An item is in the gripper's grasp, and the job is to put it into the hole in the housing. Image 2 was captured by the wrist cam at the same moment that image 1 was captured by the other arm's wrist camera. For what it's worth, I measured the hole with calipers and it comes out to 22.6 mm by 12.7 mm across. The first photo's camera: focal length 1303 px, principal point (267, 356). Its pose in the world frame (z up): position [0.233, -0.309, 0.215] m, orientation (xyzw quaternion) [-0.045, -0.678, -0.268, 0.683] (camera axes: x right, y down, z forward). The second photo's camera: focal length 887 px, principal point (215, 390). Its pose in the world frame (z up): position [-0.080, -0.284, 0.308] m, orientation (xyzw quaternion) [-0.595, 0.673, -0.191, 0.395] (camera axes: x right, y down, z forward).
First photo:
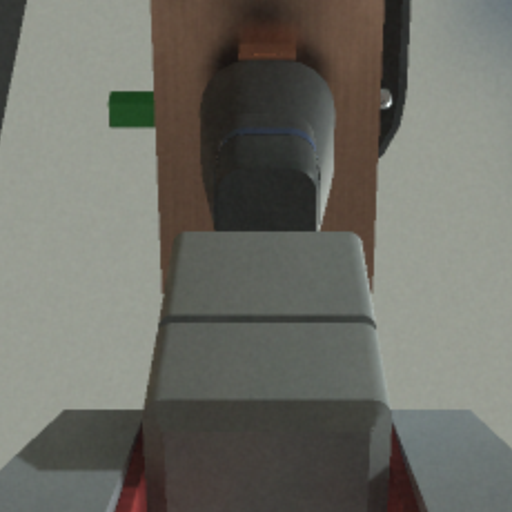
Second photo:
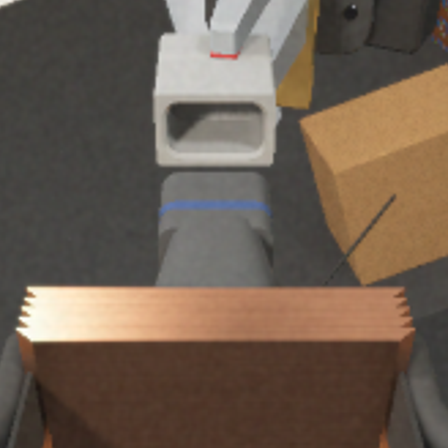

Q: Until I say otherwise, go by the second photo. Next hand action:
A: It's lined up and straight, so push it straight in.
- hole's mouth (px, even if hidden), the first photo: (267, 363)
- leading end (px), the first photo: (267, 253)
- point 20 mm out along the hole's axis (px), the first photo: (267, 283)
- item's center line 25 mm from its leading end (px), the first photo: (267, 184)
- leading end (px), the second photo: (215, 197)
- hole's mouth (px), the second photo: (215, 130)
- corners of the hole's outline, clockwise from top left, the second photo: (165, 105), (264, 105), (262, 155), (167, 155)
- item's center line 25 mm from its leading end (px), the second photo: (215, 267)
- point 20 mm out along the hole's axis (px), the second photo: (215, 175)
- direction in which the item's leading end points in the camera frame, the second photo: [0.00, -0.70, 0.72]
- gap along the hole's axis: 28.6 mm
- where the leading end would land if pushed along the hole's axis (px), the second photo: (215, 130)
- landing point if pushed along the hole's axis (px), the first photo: (267, 362)
